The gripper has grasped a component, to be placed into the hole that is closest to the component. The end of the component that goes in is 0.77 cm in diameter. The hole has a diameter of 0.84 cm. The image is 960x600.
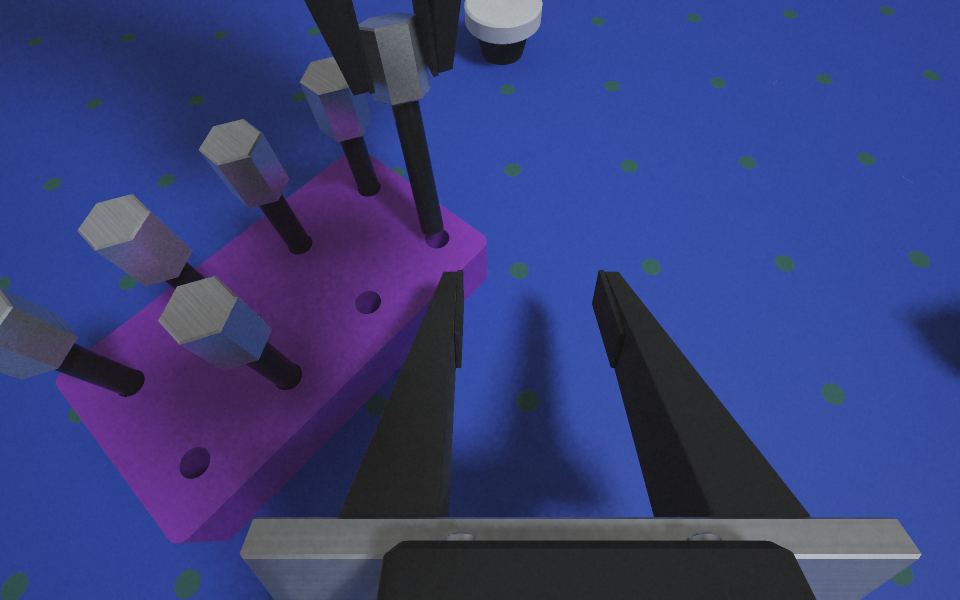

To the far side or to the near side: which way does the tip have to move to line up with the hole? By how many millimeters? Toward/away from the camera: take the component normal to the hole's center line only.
1 mm to the near side
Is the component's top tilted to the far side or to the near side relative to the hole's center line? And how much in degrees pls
21° to the far side
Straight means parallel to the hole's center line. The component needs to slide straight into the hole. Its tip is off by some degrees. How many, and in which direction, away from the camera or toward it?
21 degrees, toward the camera.
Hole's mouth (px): [437, 238]
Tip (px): [432, 228]
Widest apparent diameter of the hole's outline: 24 px
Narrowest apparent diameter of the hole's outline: 20 px
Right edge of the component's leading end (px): [443, 225]
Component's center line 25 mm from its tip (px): [417, 158]
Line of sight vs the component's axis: 57°
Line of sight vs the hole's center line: 35°
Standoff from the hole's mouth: 5 mm
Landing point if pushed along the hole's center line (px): [434, 237]
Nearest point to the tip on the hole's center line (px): [435, 229]
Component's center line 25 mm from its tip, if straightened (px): [422, 177]
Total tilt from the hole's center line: 21°
